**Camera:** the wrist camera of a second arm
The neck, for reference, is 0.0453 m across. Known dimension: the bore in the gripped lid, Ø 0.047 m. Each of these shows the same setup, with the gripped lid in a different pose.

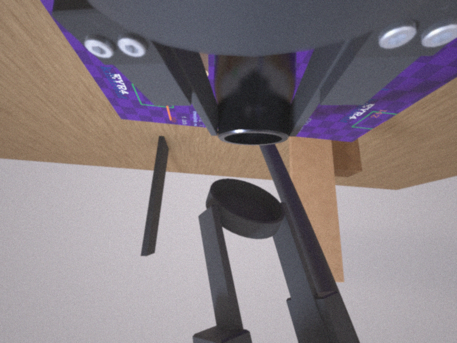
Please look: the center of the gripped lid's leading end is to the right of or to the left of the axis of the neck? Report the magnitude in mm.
2.2 mm left
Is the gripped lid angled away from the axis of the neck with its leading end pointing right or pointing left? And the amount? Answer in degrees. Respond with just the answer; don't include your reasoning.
19 degrees right
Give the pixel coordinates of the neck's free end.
[252, 139]
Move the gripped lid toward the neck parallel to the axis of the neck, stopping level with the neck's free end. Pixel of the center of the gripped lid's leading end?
[249, 140]
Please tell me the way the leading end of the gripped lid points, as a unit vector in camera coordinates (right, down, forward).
[0.30, -0.87, -0.38]
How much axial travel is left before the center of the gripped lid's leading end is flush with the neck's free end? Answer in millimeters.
38.0 mm

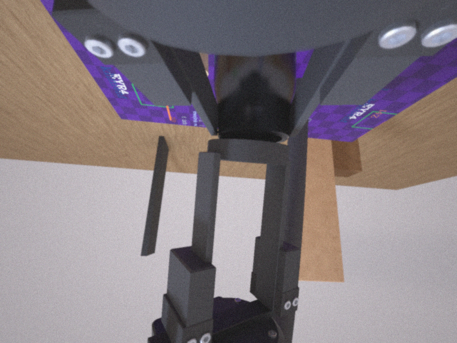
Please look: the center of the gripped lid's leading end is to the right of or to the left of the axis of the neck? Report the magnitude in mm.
2.9 mm left
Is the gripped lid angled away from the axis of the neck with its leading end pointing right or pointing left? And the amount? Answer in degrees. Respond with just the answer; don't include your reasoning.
4 degrees right
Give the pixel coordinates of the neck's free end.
[252, 139]
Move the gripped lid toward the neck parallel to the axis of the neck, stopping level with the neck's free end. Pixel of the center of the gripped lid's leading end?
[248, 138]
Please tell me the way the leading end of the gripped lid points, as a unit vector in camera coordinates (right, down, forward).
[0.08, -1.00, -0.04]
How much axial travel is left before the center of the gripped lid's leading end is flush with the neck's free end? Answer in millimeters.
3.6 mm

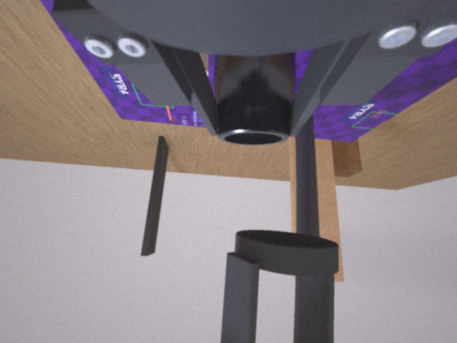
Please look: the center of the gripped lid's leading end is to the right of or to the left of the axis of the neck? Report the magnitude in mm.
19.1 mm right
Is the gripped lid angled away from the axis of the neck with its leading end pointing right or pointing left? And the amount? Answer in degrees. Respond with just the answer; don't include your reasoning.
2 degrees right
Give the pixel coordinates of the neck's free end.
[252, 139]
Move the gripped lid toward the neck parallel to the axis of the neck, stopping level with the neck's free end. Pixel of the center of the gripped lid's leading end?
[285, 131]
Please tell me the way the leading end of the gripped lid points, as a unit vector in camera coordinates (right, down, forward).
[0.08, -0.99, 0.13]
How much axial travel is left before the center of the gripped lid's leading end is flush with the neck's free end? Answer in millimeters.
56.1 mm

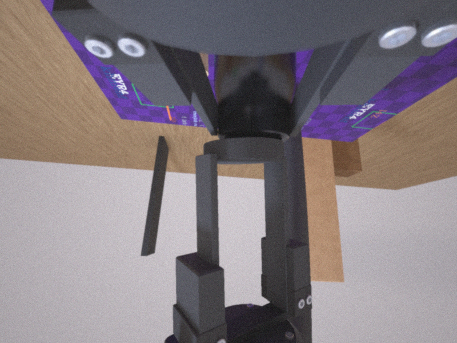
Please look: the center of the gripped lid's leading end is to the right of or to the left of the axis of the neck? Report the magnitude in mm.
6.2 mm left
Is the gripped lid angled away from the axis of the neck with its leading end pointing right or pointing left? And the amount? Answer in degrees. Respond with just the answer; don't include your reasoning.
3 degrees left
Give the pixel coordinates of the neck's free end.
[252, 139]
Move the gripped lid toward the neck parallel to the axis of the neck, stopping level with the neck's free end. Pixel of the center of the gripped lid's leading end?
[243, 139]
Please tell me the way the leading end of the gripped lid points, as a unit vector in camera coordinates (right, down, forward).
[-0.02, -1.00, 0.03]
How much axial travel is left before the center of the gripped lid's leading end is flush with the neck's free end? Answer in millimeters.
3.4 mm

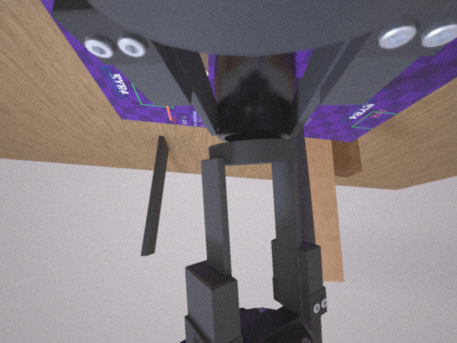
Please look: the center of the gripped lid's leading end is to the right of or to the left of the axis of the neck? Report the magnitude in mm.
1.6 mm left
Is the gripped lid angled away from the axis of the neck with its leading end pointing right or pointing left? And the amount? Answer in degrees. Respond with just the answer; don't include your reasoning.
5 degrees left
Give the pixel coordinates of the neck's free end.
[252, 139]
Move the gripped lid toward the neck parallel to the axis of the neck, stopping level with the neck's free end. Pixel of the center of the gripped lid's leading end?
[250, 136]
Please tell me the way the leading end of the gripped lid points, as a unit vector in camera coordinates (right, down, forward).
[-0.06, -1.00, -0.01]
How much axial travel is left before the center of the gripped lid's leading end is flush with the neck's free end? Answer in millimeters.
5.1 mm

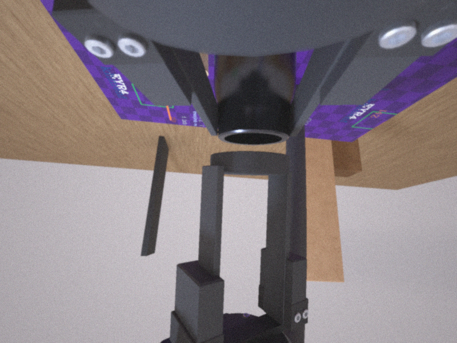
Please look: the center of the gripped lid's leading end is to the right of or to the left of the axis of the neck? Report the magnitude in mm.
1.9 mm left
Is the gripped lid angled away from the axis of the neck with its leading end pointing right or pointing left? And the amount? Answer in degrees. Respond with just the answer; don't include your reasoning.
0 degrees
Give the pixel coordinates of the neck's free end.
[252, 139]
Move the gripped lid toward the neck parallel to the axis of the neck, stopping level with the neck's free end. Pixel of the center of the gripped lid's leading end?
[249, 140]
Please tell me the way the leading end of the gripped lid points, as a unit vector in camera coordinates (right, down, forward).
[0.03, -1.00, 0.05]
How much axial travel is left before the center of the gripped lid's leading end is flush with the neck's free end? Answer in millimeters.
10.9 mm

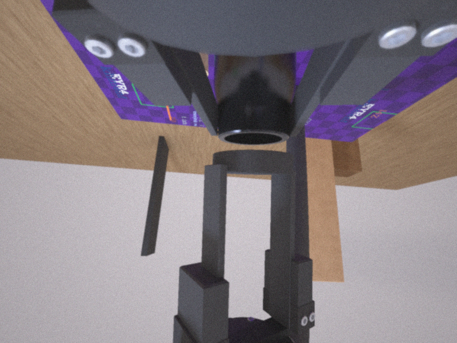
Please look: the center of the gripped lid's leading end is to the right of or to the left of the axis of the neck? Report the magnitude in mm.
0.0 mm
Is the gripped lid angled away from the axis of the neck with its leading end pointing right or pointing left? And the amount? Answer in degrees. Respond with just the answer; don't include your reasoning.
0 degrees
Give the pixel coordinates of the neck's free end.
[252, 139]
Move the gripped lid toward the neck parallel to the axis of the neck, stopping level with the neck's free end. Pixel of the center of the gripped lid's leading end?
[252, 139]
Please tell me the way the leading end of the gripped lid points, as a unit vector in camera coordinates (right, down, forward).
[0.03, -1.00, 0.05]
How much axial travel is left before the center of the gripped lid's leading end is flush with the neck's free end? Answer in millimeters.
10.5 mm

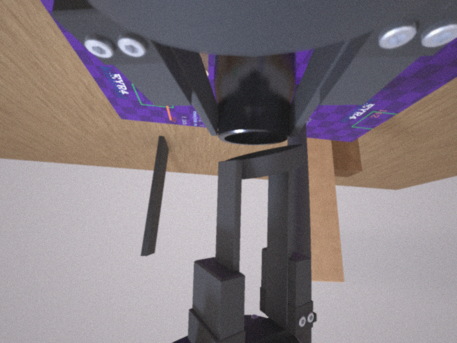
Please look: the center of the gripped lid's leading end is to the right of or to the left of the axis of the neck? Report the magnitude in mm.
6.4 mm right
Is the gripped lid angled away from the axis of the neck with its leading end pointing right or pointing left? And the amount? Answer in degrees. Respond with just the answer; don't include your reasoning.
13 degrees left
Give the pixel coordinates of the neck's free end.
[252, 139]
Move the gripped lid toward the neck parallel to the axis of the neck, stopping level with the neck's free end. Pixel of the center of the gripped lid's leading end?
[262, 140]
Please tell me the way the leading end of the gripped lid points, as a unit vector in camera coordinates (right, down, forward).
[-0.22, -0.97, -0.12]
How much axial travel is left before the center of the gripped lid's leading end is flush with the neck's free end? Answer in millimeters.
8.2 mm
